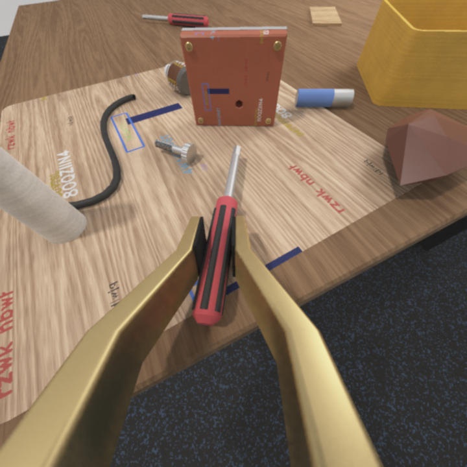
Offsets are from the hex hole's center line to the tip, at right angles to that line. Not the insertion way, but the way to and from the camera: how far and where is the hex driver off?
8 mm too far from the camera

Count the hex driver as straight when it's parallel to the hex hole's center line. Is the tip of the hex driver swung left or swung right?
It's swung right.

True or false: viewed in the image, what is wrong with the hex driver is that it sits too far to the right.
True

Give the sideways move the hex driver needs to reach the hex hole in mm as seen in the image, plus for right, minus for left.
-1 mm
